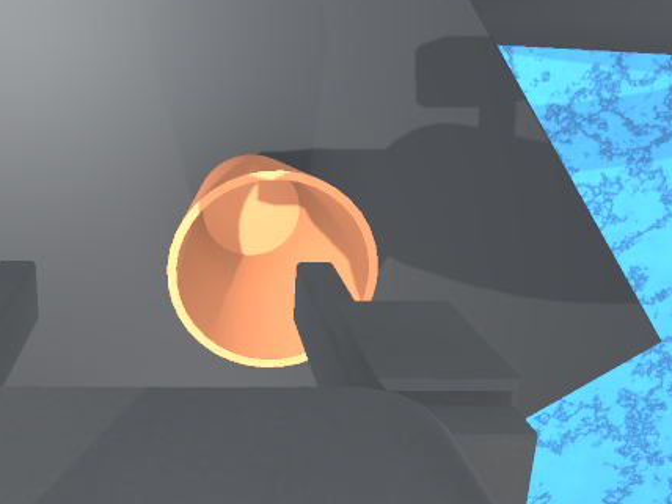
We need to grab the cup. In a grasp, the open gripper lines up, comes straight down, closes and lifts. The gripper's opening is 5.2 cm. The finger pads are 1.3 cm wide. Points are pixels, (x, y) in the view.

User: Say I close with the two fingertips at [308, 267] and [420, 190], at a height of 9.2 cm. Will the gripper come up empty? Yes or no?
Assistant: Yes
